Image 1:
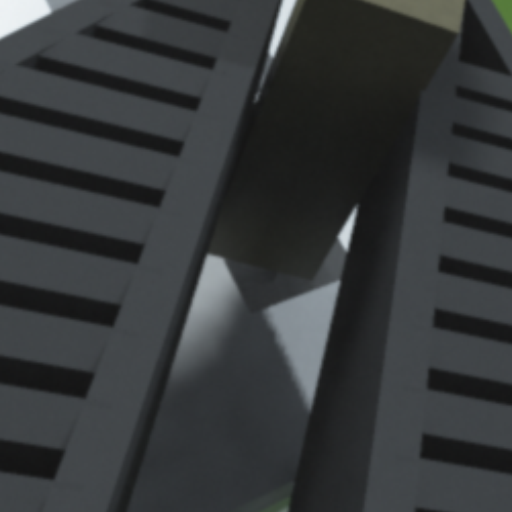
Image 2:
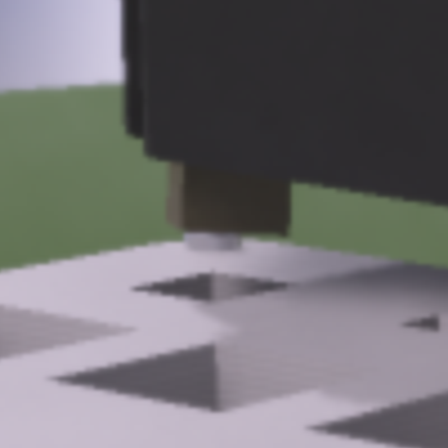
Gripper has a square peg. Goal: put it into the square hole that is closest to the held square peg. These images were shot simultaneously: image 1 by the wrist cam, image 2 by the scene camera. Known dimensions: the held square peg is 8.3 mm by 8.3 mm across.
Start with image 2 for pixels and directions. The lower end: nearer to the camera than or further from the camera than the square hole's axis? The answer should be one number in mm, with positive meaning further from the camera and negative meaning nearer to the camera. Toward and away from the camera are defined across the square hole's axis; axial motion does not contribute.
-1.2
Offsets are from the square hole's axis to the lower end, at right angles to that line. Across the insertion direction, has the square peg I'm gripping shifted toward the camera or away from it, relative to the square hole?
It has shifted toward the camera.
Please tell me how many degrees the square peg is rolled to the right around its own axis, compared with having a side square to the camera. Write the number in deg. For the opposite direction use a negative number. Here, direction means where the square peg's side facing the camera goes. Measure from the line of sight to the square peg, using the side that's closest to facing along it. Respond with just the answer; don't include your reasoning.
9
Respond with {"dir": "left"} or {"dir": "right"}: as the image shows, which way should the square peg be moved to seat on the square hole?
{"dir": "left"}
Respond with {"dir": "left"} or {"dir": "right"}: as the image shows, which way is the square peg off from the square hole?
{"dir": "right"}
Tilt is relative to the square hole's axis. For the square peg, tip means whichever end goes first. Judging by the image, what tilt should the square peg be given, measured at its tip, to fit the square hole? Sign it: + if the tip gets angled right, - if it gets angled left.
4°
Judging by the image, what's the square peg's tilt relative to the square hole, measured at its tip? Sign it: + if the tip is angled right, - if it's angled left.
-4°
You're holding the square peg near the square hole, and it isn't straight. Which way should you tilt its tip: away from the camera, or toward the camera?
away
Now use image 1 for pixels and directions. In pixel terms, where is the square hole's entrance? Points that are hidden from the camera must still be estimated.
(281, 246)
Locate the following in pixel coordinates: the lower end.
(271, 220)
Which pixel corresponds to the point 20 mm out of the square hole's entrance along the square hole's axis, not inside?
(334, 92)
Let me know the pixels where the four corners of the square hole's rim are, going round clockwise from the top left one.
(201, 218), (308, 185), (359, 273), (251, 314)
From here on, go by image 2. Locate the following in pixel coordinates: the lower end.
(226, 228)
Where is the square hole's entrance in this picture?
(212, 286)
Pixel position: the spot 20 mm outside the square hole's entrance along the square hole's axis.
(205, 25)
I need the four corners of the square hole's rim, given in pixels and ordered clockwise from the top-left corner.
(125, 288), (211, 271), (299, 285), (213, 302)
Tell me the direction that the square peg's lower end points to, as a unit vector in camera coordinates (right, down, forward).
[-0.07, 0.98, 0.18]
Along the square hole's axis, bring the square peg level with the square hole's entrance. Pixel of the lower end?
(228, 289)
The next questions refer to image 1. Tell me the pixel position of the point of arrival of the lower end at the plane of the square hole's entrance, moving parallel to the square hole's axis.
(261, 252)
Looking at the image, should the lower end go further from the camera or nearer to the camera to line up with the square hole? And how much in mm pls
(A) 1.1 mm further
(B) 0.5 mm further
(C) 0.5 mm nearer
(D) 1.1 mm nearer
A
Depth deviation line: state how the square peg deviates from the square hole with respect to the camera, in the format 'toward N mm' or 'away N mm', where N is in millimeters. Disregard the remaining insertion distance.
toward 1.1 mm
